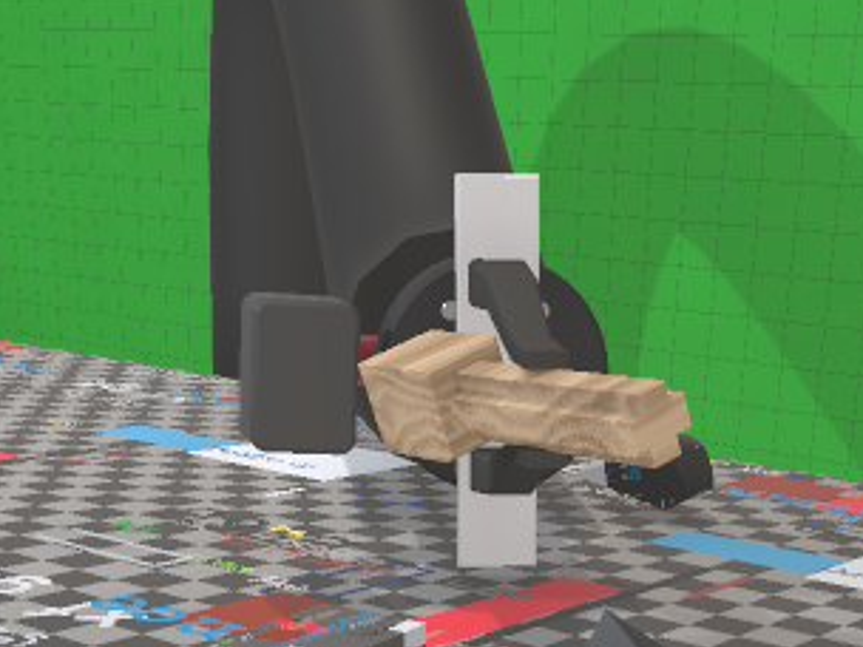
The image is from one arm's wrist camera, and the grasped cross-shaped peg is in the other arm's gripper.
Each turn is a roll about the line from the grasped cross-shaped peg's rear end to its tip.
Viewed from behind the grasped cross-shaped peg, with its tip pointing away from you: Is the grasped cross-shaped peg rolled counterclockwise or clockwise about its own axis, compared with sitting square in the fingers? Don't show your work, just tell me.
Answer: clockwise
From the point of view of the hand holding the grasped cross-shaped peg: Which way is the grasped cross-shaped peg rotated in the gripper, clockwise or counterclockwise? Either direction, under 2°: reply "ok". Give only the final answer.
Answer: clockwise
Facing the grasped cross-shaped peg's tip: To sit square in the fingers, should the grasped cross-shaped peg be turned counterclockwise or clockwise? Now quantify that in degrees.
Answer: clockwise, 20°
